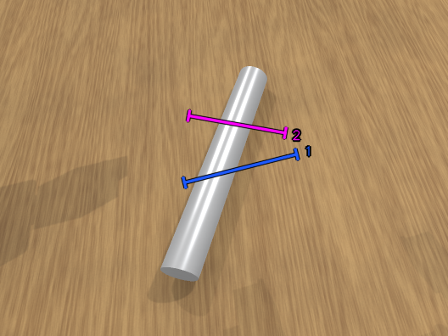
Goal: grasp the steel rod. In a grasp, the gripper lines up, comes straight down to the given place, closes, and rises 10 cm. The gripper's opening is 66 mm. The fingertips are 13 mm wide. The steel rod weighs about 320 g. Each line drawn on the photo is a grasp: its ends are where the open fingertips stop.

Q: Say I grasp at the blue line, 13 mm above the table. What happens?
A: It slips out of the fingers as they lift.
